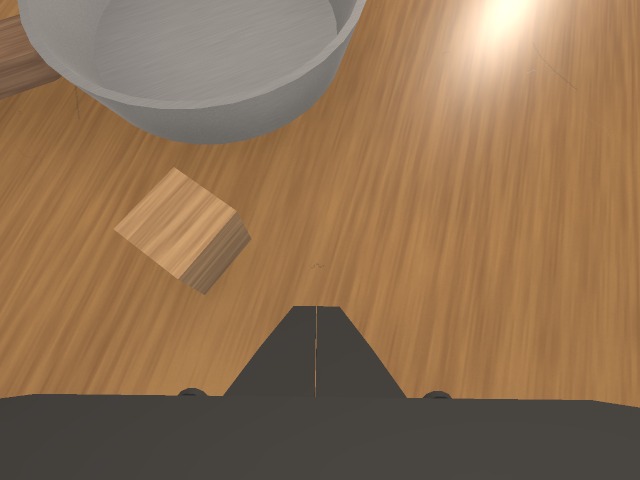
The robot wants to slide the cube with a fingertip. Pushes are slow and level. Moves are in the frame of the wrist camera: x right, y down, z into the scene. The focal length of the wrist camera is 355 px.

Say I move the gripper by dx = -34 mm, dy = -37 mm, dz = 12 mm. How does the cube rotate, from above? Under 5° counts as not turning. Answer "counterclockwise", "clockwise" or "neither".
counterclockwise

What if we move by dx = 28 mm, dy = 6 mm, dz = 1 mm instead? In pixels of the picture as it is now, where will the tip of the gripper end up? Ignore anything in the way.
(405, 342)

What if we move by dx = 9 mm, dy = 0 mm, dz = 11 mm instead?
(342, 316)

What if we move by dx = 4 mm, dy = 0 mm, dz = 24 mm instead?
(328, 309)

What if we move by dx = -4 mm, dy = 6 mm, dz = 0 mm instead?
(303, 344)

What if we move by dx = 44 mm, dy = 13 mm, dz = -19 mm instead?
(483, 390)
